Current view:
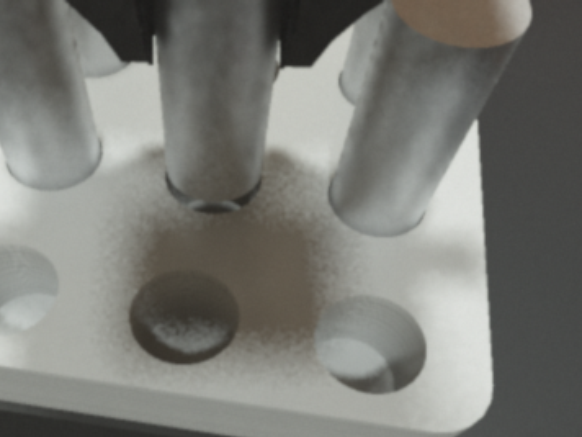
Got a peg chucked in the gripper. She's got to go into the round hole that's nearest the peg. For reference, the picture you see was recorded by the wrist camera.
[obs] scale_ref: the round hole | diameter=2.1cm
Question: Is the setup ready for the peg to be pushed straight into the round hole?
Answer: Yes. It's lined up and straight, so slide it straight in.
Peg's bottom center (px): (214, 164)
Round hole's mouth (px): (213, 175)
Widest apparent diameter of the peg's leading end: 96 px
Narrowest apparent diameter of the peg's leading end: 72 px
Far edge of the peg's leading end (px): (215, 130)
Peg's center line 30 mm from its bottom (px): (217, 10)
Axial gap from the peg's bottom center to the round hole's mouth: 3.3 mm
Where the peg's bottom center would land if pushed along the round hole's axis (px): (214, 176)
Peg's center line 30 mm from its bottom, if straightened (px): (217, 10)
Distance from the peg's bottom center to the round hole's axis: 0.3 mm
